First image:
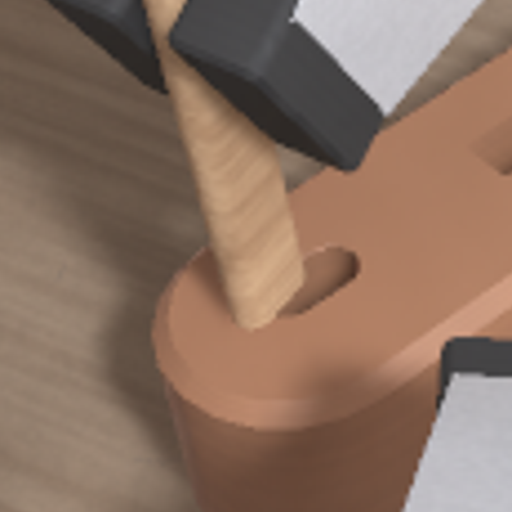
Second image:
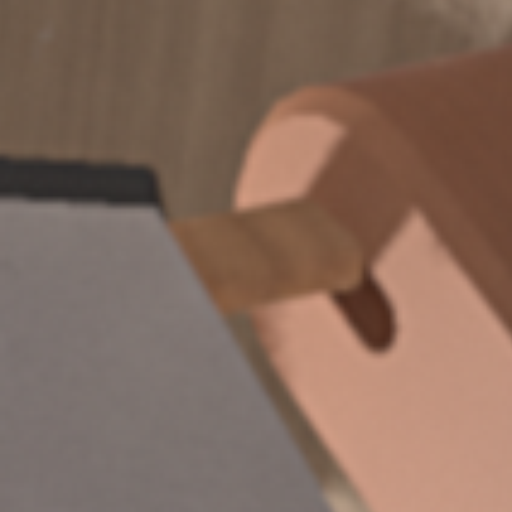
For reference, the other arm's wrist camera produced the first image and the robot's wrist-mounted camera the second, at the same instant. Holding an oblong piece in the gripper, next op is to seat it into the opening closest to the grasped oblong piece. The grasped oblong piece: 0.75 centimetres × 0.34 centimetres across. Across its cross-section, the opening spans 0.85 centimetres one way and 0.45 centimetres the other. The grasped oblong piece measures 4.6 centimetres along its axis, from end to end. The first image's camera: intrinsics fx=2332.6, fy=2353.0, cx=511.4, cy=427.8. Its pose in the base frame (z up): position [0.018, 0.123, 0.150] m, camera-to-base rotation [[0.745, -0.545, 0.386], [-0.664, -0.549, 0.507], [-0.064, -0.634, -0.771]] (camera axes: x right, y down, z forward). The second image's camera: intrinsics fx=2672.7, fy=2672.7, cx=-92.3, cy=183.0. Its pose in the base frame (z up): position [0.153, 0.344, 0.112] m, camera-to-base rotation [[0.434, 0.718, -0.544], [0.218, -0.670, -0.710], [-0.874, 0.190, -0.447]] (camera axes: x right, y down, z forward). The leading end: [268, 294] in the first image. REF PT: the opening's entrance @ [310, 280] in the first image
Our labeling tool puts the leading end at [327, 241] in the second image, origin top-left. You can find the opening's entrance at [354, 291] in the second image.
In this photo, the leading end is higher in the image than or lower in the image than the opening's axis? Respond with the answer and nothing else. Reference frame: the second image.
higher
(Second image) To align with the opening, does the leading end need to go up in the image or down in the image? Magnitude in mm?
down, 3.3 mm
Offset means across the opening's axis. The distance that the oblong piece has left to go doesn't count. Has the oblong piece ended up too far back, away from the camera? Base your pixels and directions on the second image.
Yes
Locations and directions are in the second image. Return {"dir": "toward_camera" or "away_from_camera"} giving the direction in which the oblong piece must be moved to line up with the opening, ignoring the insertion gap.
{"dir": "toward_camera"}
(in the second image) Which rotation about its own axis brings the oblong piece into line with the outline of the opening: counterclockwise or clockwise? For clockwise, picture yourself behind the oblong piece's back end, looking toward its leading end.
clockwise
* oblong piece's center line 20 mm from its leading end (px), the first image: [219, 104]
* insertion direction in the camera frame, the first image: [0.06, 0.63, 0.77]
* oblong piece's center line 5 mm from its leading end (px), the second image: [258, 255]
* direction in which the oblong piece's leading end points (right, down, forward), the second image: [0.88, -0.16, 0.44]
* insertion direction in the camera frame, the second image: [0.87, -0.19, 0.45]
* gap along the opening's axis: 0.3 mm
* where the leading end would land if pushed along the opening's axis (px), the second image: [330, 240]
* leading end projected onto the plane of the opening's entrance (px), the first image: [268, 296]
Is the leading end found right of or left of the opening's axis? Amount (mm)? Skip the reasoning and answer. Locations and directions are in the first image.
left, 3.4 mm
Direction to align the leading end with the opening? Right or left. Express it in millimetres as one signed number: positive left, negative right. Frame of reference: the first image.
-3.4
